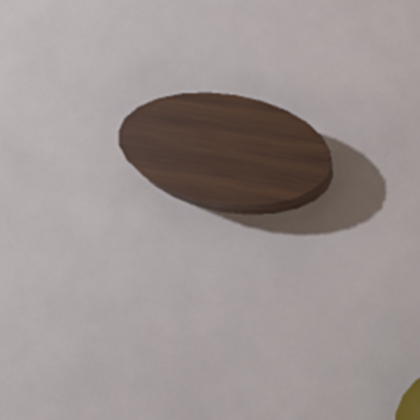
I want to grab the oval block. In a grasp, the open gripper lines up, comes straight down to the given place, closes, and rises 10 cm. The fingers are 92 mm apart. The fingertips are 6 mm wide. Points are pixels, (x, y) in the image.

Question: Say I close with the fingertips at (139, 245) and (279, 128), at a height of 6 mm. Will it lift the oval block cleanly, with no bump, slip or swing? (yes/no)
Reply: no
